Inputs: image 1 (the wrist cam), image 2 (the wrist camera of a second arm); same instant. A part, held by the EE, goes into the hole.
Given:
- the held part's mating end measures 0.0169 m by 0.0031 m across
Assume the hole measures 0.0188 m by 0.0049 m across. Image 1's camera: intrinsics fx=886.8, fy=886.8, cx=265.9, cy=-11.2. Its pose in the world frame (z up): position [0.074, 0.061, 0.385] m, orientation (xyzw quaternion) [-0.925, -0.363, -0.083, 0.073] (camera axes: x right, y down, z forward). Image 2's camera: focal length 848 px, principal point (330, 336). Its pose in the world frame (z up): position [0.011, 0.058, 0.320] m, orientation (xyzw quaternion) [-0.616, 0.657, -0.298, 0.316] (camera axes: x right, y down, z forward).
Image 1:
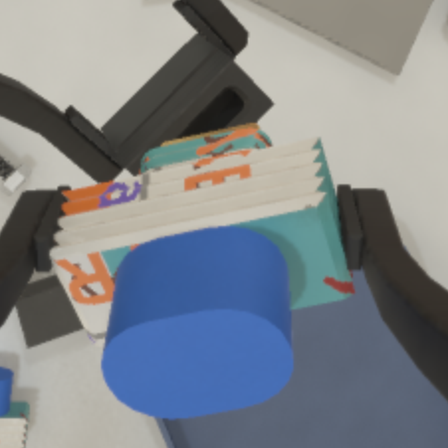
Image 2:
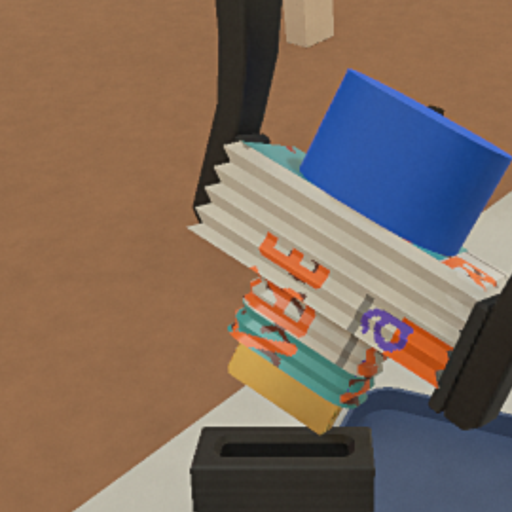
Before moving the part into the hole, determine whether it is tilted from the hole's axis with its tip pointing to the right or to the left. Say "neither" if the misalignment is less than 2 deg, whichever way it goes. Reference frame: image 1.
Right
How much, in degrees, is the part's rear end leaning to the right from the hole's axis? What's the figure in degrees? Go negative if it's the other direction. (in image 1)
-19
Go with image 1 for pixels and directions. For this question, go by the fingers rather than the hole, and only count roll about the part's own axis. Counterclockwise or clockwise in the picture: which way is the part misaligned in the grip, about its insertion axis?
counterclockwise
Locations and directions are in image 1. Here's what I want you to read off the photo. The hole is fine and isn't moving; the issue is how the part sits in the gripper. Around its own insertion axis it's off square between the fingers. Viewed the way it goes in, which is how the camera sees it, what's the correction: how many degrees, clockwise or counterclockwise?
15 degrees clockwise
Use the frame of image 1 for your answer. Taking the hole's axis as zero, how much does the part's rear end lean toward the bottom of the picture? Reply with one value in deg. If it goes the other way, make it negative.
18
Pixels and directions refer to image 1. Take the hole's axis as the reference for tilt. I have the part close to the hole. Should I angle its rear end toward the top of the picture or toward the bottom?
Top
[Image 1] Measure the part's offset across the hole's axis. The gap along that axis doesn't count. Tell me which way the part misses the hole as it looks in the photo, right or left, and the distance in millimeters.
Left, 1.1 millimeters
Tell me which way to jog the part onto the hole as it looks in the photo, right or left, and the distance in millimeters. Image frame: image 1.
Right, 1.1 millimeters
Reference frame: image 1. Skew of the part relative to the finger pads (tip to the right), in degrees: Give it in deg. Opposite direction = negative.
0
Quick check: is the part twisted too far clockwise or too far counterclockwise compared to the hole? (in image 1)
clockwise
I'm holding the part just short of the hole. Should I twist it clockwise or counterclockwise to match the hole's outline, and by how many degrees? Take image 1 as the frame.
Counterclockwise, 24 degrees.
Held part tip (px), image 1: (211, 139)
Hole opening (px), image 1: (202, 135)
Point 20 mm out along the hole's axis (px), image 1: (240, 176)
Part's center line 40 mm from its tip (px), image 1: (199, 338)
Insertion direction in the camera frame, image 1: [-0.36, -0.16, 0.92]
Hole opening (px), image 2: (284, 445)
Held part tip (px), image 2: (277, 400)
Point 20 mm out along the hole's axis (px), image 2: (281, 318)
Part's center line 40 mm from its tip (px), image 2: (415, 142)
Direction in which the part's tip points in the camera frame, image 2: [-0.45, 0.83, 0.32]
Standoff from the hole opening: 8.5 mm
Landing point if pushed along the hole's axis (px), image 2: (278, 453)
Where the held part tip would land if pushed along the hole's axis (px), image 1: (196, 123)
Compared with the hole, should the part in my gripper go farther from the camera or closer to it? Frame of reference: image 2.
It should go farther from the camera.
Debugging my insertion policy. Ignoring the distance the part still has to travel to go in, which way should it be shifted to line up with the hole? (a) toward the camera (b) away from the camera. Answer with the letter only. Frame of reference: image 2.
b
